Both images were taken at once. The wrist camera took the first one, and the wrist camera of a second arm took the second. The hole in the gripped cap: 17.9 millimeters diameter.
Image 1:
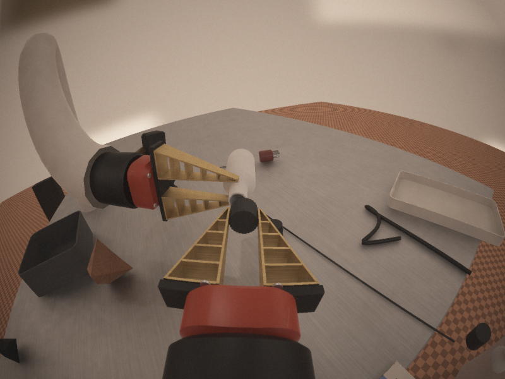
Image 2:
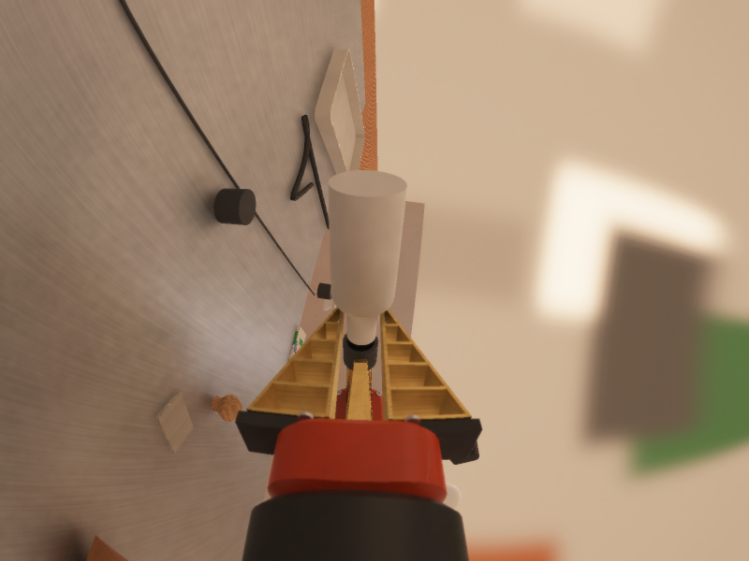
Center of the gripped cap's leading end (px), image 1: (244, 209)
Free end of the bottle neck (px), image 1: (237, 200)
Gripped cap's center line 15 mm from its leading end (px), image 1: (243, 219)
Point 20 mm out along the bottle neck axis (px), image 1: (236, 214)
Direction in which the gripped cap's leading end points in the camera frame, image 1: [-0.01, -0.49, 0.87]
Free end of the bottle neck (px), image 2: (361, 334)
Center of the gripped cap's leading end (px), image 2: (360, 340)
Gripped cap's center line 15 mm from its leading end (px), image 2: (360, 355)
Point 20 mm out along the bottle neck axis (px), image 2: (360, 355)
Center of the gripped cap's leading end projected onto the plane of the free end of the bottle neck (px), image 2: (361, 327)
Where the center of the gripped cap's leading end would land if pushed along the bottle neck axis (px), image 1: (244, 201)
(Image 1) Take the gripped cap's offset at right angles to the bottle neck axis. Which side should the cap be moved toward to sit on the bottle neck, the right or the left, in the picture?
left
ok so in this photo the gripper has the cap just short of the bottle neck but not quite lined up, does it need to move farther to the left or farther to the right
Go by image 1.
farther to the left
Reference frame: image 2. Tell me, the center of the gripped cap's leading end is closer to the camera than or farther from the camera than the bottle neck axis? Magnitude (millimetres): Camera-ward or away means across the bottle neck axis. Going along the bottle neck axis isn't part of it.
Farther, 6 mm
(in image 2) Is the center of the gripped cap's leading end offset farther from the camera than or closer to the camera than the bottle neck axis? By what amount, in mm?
Farther, 6 mm
